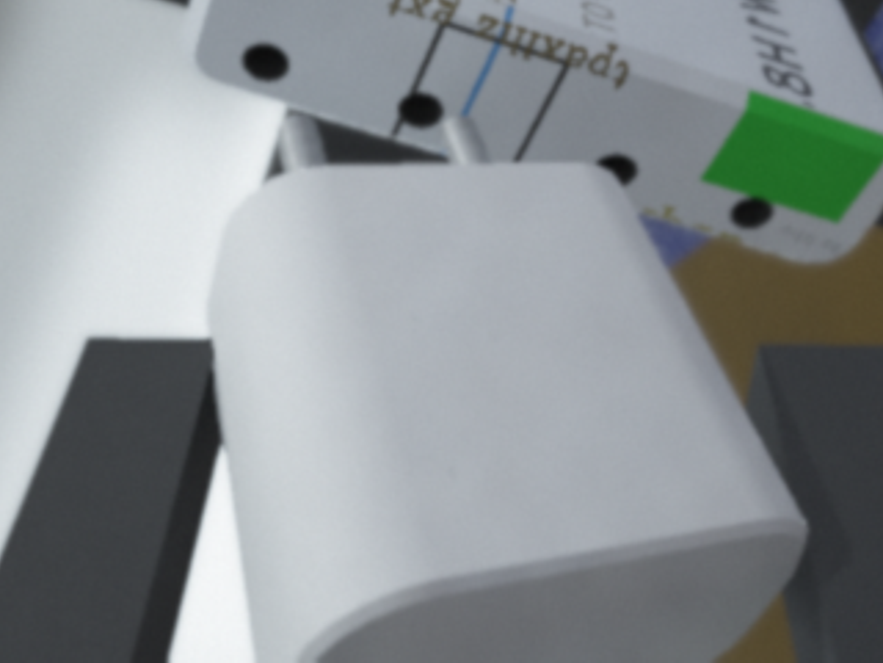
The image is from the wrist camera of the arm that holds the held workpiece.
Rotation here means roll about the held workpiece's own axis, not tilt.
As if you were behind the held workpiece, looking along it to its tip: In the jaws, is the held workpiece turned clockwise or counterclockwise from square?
clockwise
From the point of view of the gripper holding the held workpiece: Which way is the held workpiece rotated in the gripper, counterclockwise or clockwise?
clockwise
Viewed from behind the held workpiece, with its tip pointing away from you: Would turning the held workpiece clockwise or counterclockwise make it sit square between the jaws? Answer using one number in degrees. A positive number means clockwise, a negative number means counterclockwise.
-17
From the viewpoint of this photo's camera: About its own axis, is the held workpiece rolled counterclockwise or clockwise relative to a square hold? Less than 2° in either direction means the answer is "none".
clockwise
